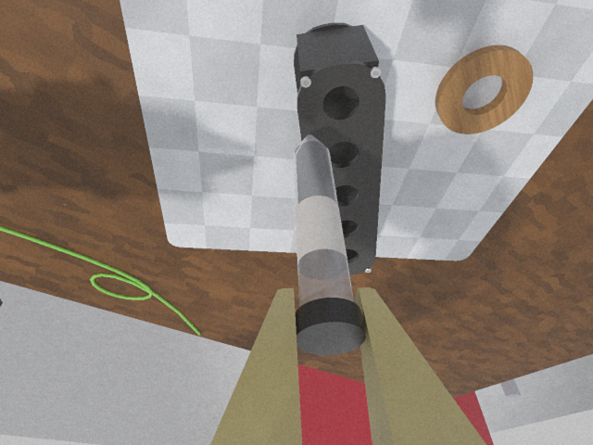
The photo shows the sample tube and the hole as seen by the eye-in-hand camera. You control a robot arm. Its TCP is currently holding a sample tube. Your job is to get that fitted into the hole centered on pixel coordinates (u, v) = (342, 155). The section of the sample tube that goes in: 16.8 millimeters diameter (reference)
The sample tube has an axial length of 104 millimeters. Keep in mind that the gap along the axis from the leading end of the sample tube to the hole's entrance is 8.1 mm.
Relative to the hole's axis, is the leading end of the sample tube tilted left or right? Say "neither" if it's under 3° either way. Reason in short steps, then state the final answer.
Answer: Leading end at (309, 138)
50 mm back along its center line: (316, 209)
If it were straight, that would be at (317, 212)
The difference has a component of 0.2 px left
At about 2.57 px/mm, that's 0.2 / 2.57 = 0.1 mm
Its tail end leans asin(0.1 / 50) = 0° that way
Answer: neither

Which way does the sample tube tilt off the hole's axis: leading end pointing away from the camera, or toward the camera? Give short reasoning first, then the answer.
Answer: If it were straight, the sample tube would be seen about 35° from end-on
It's seen about 33° from end-on
Its tail end leans 35 - 33 = 2° toward the camera, so its leading end points away from the camera
Answer: away

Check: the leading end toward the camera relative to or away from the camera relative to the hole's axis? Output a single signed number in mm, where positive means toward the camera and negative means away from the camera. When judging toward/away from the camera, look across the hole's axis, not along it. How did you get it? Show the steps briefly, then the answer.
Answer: Leading end at (309, 138), hole at (342, 155)
Gap along the axis ≈ 8.1 mm
Pushed straight in, it lands at (308, 129)
Its miss has a component of 31.9 px toward the camera
Scale that way ≈ 1.6 px/mm
Offset = 31.9 / 1.6 = 19.9 mm
Answer: +19.9

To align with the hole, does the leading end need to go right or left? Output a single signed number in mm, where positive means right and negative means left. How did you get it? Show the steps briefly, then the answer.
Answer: Leading end at (309, 138), hole at (342, 155)
Gap along the axis ≈ 8.1 mm
Pushed straight in, it lands at (308, 129)
Its miss has a component of 29.6 px left
Scale that way ≈ 1.95 px/mm
Offset = 29.6 / 1.95 = 15.2 mm
Answer: +15.2

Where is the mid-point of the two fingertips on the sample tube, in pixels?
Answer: (324, 292)

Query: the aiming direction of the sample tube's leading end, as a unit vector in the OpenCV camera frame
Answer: [-0.03, -0.71, 0.70]

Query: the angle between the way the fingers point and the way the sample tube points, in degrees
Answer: 3

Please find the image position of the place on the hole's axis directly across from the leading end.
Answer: (344, 164)
